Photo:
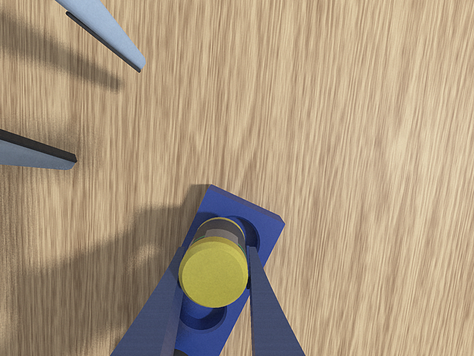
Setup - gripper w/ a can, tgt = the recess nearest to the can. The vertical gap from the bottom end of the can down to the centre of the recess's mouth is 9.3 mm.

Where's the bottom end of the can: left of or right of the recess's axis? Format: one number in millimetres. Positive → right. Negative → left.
-7.7

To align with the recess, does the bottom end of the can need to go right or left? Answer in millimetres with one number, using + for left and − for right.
-7.7

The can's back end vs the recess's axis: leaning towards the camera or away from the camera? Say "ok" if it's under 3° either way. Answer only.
ok

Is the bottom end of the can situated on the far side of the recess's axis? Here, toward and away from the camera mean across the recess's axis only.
no

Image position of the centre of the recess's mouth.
(232, 242)

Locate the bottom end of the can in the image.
(219, 240)

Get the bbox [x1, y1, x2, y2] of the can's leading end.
[198, 219, 241, 260]

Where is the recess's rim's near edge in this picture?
(235, 218)

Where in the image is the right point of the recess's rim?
(257, 245)

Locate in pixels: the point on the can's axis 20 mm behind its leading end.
(216, 257)

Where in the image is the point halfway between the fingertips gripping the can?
(217, 252)

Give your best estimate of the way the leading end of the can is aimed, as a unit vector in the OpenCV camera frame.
[0.00, -0.09, 1.00]

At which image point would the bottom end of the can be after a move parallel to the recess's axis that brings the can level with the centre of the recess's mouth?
(221, 234)
